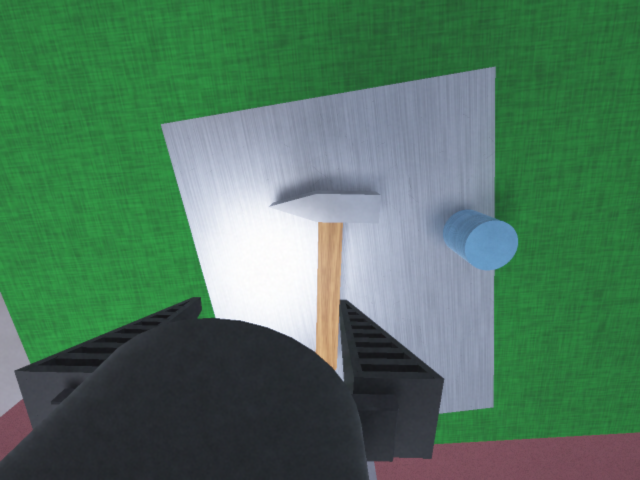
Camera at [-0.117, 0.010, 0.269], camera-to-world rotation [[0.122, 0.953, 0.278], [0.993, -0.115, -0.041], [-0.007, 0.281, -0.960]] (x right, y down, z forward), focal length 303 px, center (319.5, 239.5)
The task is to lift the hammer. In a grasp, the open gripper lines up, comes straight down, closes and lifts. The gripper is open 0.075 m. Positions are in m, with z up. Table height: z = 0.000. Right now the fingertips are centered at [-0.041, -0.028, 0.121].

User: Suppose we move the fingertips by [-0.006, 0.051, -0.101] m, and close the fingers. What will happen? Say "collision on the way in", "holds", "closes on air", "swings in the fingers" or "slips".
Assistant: closes on air

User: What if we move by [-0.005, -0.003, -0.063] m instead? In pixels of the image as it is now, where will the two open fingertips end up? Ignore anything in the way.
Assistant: [229, 256] and [330, 258]

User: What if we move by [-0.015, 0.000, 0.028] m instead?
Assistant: [169, 302] and [338, 305]
